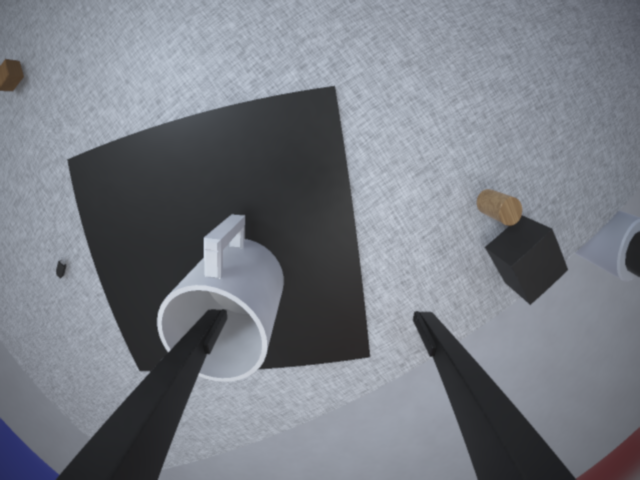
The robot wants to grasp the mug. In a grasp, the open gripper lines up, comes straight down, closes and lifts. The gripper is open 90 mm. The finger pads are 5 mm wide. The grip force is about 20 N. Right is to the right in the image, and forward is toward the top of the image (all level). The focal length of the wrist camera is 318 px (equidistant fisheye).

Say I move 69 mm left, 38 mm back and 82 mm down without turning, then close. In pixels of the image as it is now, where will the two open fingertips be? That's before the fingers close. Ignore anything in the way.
(180, 298) and (289, 303)

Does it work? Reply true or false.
false
